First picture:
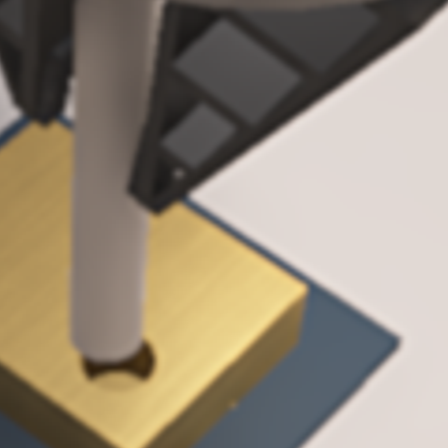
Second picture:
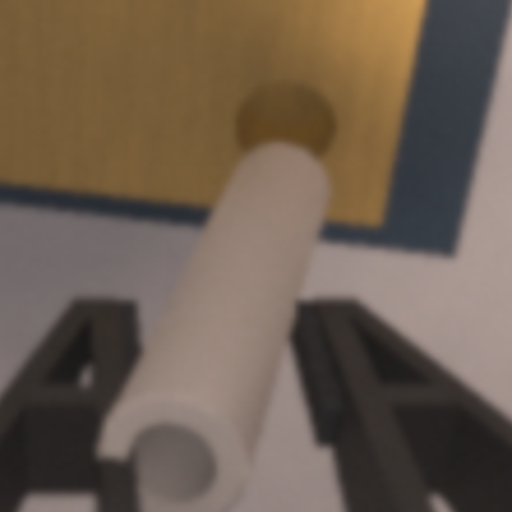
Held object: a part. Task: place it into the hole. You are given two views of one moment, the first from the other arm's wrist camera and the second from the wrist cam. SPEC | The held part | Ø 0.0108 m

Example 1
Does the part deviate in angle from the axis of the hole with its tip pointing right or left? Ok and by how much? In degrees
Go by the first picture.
Left, 1 degree
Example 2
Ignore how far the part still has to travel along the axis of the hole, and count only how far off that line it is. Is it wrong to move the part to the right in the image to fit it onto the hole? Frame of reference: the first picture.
No
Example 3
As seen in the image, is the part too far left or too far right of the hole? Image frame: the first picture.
Too far left
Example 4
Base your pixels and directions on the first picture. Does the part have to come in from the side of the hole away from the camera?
No
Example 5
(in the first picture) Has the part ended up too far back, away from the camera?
No
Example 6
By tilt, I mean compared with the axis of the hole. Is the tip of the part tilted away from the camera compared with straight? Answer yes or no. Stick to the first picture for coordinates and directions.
no
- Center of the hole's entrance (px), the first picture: [118, 360]
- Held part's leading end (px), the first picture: [105, 336]
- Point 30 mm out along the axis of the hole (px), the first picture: [121, 232]
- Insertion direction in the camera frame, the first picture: [-0.03, 0.54, 0.84]
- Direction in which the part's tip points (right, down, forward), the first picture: [-0.04, 0.70, 0.71]
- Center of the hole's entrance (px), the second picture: [284, 126]
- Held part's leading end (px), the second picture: [279, 190]
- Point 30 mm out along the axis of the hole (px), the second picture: [277, 267]
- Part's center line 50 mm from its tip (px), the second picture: [199, 393]
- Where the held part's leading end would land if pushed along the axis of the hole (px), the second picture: [281, 150]
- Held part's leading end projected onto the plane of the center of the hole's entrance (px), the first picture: [105, 373]
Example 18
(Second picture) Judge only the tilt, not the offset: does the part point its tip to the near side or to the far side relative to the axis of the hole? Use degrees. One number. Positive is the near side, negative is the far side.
-11
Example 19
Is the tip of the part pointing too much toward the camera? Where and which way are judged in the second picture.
No
